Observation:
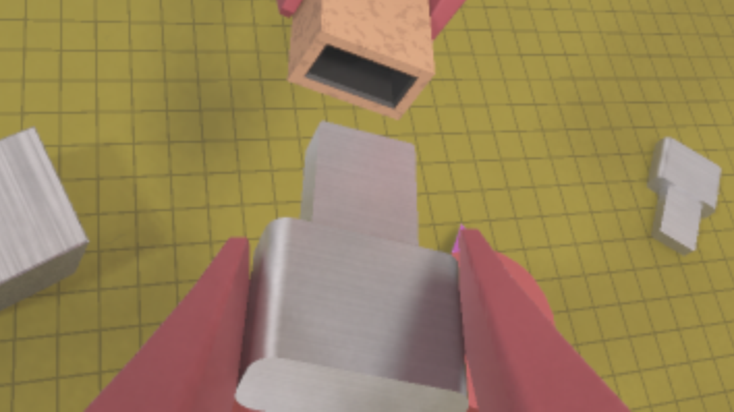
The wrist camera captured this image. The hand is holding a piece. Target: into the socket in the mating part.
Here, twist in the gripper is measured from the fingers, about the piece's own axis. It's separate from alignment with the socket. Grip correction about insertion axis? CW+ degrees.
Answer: -21°
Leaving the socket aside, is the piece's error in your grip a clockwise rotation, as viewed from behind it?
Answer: Yes
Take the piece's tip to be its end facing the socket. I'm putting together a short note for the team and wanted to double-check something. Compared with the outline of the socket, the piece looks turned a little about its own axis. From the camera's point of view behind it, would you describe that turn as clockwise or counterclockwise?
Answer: Counterclockwise
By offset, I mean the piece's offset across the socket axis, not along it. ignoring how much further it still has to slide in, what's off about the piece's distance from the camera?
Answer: it's too close
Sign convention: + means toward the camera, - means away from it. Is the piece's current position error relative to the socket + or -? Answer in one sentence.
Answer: The error is +.
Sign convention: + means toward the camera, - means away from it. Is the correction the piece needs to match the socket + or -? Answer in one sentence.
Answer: The correction is -.
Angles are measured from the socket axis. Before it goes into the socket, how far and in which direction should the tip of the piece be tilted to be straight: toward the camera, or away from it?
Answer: 2° toward the camera
